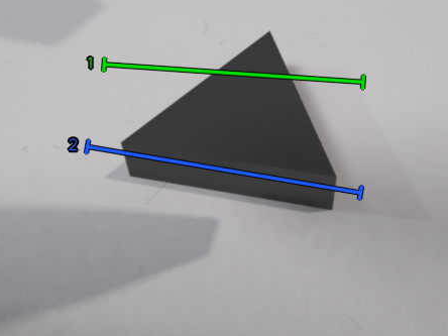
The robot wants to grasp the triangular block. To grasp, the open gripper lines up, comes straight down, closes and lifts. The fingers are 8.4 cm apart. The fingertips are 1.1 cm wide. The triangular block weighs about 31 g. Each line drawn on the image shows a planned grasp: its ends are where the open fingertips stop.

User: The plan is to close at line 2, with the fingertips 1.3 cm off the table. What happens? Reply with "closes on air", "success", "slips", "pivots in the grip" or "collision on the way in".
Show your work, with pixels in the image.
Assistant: Open fingertips: (87, 146) and (360, 192)
Way in: clear.
The fingers overlap it by 0.3 cm from their tips.
Width at the pads: 6.5 cm
Once gripped, the pads press on it head-on.
Weight: about 31 g
Center of mass: (243, 127), 2.0 cm horizontally from the middle of where it's gripped
The pads can hold that.
Answer: success
